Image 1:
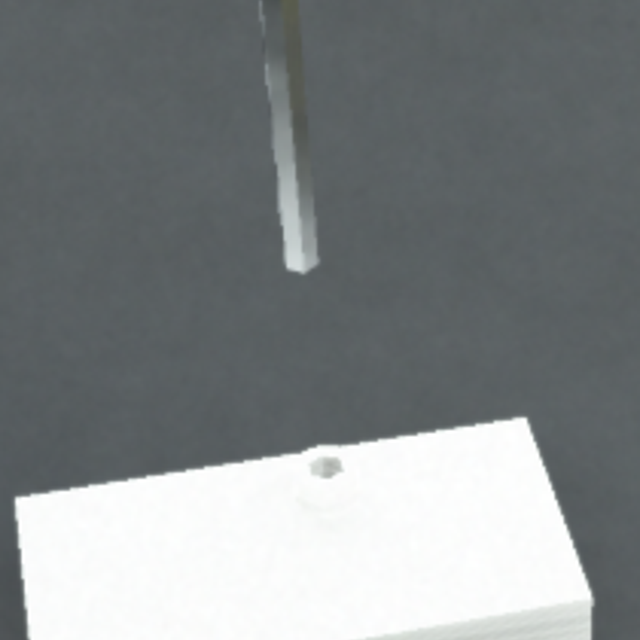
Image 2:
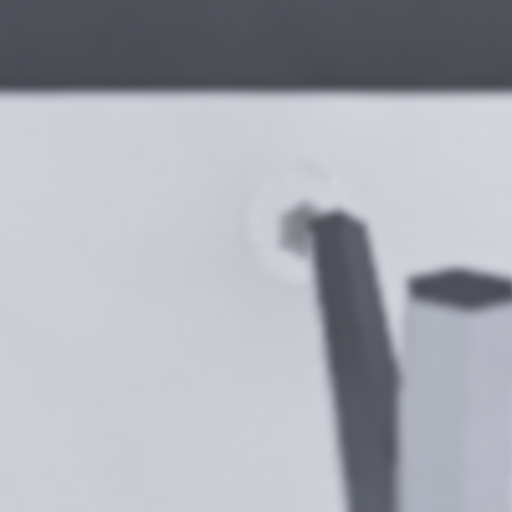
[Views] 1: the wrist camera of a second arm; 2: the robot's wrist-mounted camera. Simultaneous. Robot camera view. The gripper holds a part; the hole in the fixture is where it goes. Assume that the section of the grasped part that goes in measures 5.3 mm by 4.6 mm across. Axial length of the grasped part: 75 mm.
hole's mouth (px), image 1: (325, 467)
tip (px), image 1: (301, 260)
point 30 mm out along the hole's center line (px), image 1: (310, 312)
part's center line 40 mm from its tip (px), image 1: (283, 58)
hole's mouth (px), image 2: (306, 230)
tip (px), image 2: (336, 237)
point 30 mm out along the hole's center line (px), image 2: (332, 276)
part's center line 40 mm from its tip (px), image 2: (380, 481)
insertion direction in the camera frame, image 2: [0.00, -0.06, 1.00]
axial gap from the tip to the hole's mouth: 37 mm
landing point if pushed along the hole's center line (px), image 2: (303, 187)
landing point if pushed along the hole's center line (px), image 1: (319, 451)
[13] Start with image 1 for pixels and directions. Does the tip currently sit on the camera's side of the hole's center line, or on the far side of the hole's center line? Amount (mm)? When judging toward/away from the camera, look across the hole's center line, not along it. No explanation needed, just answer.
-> far side, 4 mm
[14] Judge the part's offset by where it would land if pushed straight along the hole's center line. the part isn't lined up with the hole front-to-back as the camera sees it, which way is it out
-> back, away from the camera
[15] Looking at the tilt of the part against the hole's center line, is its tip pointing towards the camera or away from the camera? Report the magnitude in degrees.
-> away, 14 deg
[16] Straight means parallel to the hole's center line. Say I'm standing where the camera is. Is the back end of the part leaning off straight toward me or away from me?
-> Toward
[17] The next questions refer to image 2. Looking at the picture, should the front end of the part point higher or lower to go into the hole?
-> lower
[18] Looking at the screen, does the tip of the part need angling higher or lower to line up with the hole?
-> Lower
